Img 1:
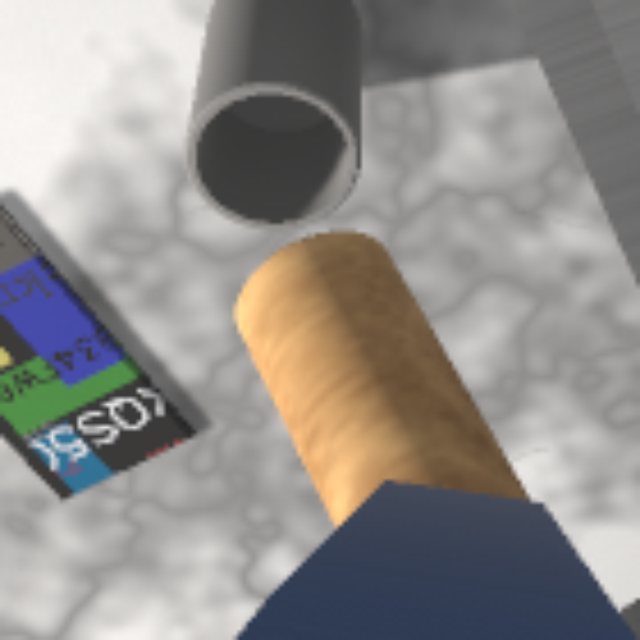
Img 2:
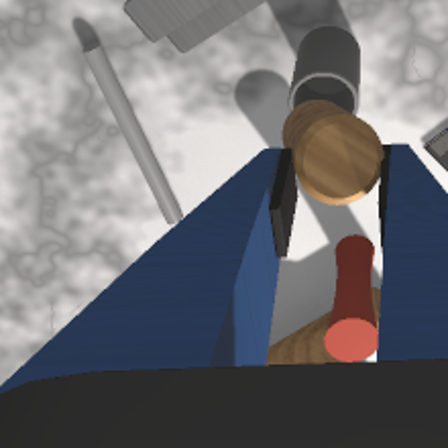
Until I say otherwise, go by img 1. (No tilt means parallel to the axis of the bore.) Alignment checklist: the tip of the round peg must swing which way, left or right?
right
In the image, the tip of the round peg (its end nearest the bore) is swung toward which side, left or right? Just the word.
left
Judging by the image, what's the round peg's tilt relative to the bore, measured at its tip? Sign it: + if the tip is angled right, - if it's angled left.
-24°
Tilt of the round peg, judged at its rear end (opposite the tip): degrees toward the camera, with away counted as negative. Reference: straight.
-12°
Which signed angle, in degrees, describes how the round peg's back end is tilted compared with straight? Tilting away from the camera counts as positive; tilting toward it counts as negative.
+12°
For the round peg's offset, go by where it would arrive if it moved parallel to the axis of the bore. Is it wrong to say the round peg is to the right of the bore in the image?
No
